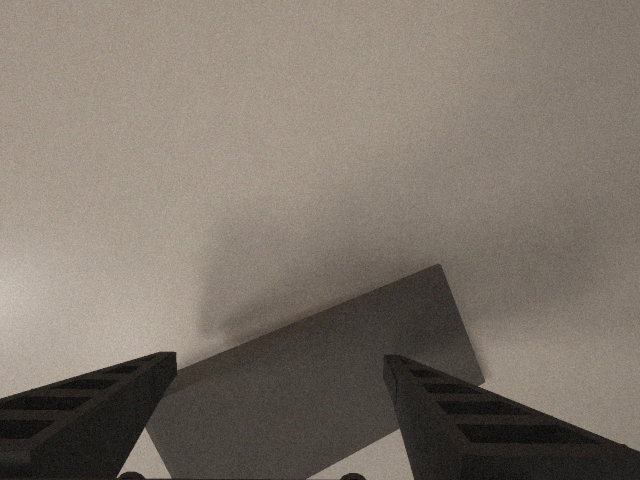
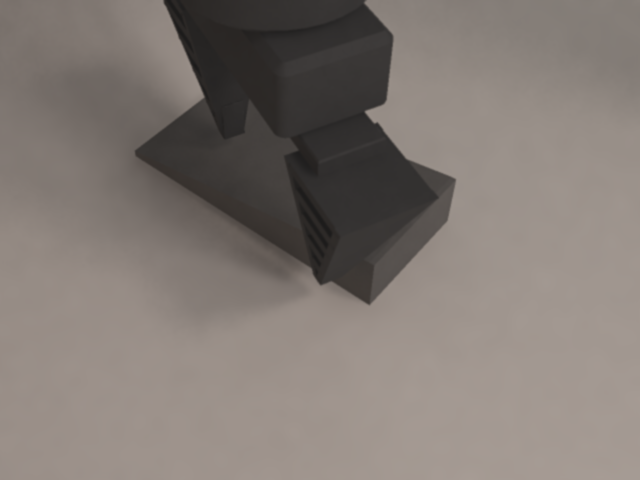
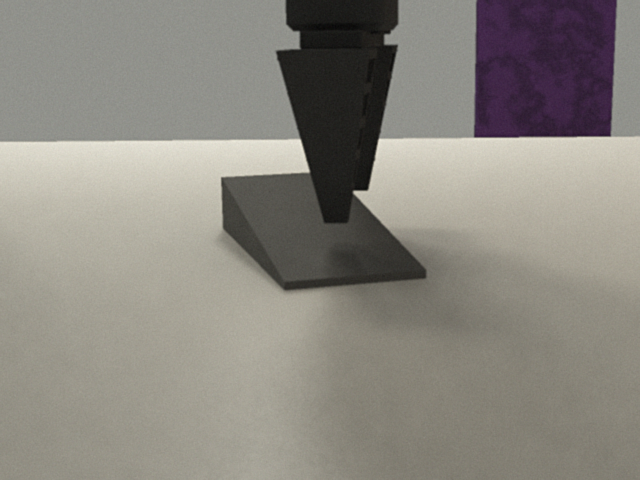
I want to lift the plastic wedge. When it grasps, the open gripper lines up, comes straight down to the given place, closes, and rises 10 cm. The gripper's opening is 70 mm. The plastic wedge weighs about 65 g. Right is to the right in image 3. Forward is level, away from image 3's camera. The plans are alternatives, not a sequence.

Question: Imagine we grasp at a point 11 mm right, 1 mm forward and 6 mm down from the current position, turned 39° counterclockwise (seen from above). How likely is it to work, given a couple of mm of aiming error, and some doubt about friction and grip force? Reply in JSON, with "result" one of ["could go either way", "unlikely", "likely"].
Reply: {"result": "unlikely"}

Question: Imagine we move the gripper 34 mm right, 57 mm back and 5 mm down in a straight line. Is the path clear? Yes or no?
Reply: Yes

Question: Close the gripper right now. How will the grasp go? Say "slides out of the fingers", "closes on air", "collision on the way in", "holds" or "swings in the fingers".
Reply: slides out of the fingers

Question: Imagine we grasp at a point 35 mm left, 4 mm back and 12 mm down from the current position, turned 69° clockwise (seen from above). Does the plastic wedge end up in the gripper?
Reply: No

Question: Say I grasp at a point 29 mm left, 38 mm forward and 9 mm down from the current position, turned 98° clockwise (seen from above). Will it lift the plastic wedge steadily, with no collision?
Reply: No.

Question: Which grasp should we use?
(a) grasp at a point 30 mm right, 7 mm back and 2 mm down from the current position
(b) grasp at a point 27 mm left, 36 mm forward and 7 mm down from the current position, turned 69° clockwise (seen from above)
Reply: (b)

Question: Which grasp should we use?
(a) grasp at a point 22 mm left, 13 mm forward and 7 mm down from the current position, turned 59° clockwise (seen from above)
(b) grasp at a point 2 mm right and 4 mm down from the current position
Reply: (a)
